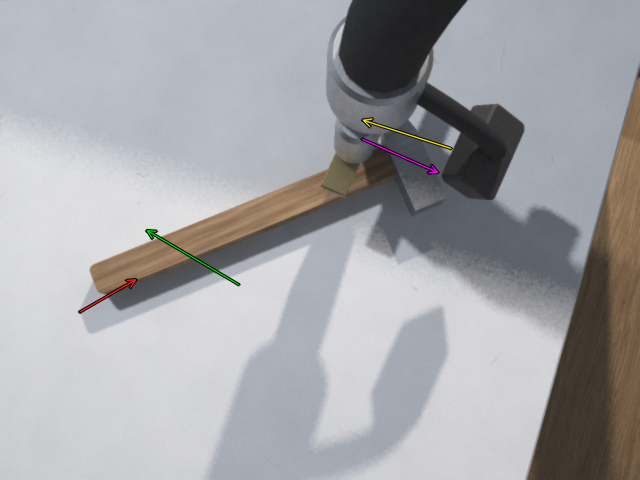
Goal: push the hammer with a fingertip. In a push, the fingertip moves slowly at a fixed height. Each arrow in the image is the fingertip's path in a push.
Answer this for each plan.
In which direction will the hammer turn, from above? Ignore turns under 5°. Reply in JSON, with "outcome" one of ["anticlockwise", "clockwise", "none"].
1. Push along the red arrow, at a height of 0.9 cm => {"outcome": "none"}
